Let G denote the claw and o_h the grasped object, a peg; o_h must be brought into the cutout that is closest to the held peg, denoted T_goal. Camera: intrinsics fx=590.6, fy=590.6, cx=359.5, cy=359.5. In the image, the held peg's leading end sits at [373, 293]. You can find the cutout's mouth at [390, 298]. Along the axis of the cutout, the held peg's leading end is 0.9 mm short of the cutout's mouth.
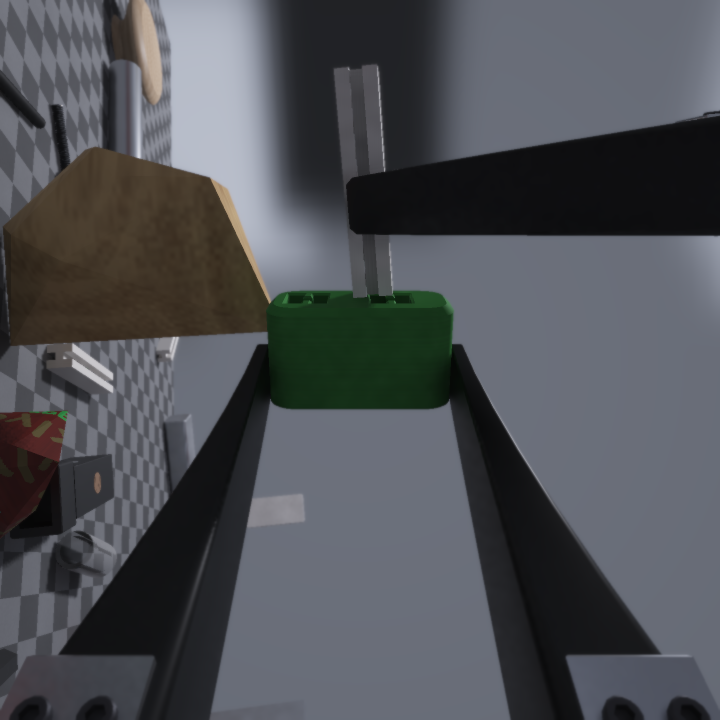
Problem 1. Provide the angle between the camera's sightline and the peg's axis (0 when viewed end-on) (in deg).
80°

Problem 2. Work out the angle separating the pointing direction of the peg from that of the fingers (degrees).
90°

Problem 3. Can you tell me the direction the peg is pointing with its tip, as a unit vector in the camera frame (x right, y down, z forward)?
[0.08, 0.96, 0.28]

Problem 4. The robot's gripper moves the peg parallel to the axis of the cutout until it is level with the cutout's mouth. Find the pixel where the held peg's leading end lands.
[373, 296]

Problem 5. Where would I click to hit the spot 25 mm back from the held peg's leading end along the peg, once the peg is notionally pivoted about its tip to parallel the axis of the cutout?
[374, 198]

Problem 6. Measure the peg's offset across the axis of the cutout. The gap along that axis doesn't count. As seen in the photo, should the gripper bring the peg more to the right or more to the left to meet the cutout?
It should bring it more to the right.

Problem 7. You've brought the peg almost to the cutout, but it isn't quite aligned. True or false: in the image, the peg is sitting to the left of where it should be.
True

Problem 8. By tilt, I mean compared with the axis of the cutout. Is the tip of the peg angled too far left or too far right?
Too far right

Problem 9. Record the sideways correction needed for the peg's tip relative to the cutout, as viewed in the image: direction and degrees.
Left, 5°

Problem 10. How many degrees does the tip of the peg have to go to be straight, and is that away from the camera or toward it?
3°, away from the camera

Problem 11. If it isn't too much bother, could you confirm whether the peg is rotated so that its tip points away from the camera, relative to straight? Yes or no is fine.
No

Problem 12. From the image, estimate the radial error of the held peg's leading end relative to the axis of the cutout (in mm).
5 mm
